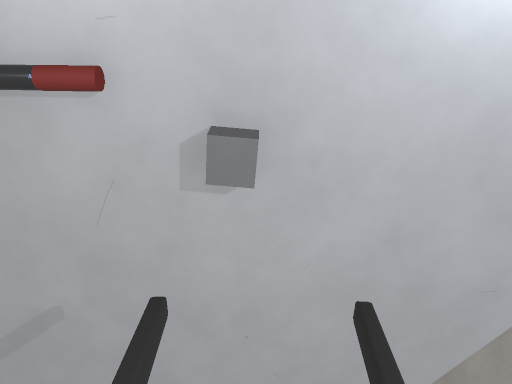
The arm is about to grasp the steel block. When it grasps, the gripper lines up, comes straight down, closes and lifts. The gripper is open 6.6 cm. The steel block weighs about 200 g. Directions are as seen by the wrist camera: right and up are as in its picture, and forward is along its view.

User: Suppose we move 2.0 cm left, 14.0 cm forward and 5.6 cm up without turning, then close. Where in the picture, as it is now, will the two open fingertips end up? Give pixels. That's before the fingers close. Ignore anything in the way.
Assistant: [185, 169] and [276, 171]

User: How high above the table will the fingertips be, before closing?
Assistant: 0.8 cm

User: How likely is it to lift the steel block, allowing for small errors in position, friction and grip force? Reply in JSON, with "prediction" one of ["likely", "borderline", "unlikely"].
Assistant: {"prediction": "likely"}

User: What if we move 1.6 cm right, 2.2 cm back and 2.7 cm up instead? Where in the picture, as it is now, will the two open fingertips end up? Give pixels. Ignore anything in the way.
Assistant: [205, 236] and [429, 240]

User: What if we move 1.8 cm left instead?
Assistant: [117, 305] and [304, 310]

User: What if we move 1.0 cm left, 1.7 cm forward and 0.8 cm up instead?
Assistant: [152, 273] and [318, 277]
